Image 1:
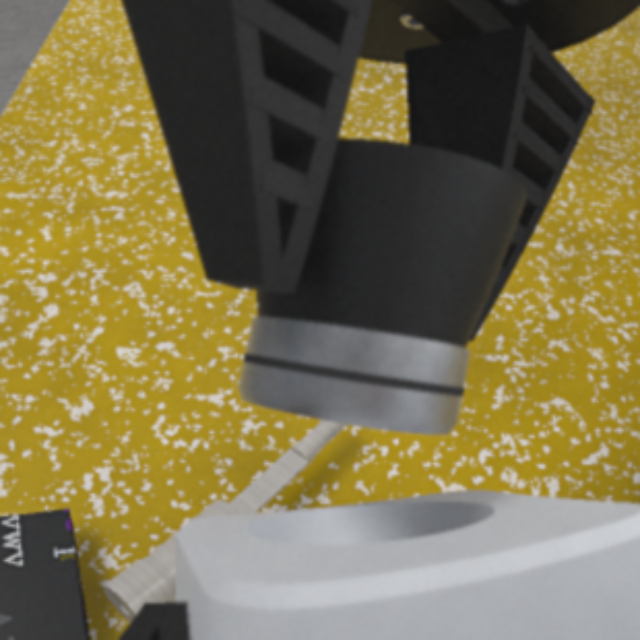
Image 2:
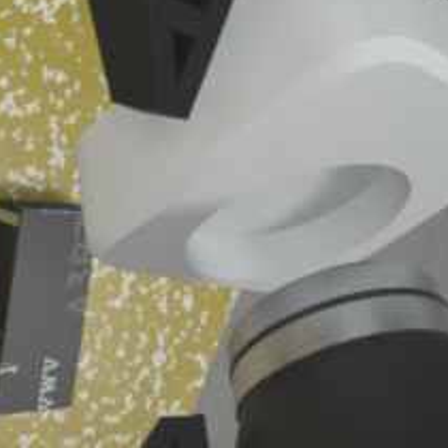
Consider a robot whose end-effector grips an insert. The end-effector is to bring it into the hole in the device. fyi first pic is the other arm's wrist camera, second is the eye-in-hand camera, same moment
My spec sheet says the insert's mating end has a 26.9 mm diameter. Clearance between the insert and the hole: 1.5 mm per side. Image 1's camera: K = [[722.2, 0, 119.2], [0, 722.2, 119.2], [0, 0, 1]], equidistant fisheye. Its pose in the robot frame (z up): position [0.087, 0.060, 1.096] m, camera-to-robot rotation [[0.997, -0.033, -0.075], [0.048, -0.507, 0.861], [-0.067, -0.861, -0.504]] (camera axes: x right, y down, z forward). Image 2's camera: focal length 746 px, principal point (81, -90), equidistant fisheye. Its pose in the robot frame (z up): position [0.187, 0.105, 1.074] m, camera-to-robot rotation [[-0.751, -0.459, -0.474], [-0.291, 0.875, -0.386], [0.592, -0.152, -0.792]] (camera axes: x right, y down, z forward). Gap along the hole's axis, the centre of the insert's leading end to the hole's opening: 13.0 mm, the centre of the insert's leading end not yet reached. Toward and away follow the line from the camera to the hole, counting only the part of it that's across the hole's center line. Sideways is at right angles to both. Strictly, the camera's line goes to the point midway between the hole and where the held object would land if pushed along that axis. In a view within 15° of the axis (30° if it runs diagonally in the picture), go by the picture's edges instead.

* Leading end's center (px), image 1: (345, 417)
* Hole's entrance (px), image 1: (369, 521)
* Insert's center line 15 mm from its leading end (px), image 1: (368, 295)
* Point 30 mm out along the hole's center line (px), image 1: (356, 277)
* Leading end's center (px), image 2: (335, 324)
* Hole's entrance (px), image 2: (300, 229)
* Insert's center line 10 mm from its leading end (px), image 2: (354, 393)
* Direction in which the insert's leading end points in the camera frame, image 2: [0.00, -0.43, 0.90]
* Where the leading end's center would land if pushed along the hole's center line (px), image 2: (307, 233)
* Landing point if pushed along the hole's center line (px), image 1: (348, 522)
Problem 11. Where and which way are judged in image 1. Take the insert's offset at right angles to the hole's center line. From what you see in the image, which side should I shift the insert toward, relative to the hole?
The right
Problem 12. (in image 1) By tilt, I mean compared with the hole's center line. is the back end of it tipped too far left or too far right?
right
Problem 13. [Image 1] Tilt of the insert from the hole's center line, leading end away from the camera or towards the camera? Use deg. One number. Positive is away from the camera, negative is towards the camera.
2.6
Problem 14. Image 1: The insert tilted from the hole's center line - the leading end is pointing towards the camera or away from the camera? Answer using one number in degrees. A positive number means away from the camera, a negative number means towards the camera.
2.6
